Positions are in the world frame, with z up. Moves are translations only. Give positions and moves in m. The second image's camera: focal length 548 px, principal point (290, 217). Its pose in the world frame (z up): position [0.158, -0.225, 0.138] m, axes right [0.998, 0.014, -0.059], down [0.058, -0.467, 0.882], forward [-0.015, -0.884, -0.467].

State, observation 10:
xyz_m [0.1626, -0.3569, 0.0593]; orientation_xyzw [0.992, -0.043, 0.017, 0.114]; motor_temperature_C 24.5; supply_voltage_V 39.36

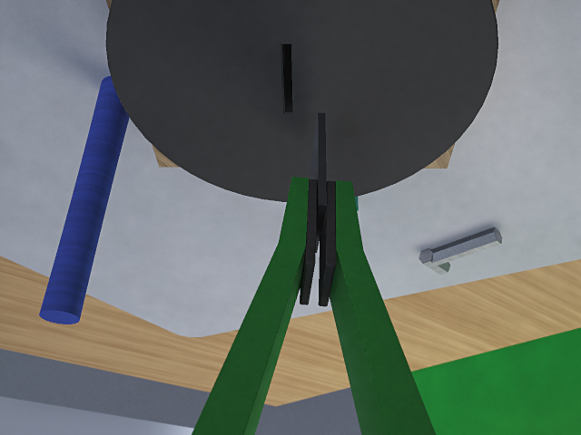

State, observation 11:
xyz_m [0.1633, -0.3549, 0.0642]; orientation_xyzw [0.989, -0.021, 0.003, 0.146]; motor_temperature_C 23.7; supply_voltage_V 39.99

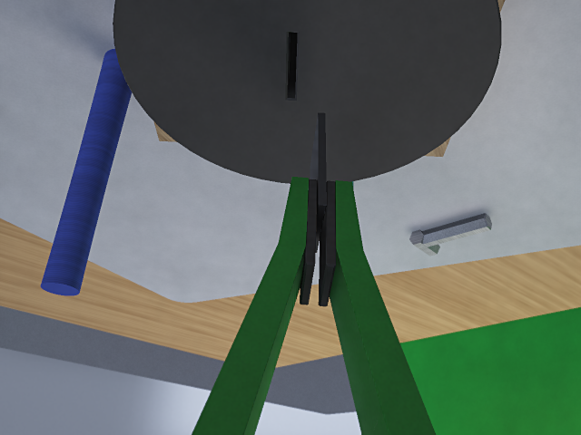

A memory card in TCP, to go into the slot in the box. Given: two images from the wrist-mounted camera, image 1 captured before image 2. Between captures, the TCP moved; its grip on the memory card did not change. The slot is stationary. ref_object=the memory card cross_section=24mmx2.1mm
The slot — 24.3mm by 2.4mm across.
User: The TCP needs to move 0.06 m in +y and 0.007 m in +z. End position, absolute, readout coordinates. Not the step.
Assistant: [0.1633, -0.2949, 0.0712]

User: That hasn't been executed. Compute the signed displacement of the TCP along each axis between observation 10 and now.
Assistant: [0.0007, 0.0020, 0.0049]
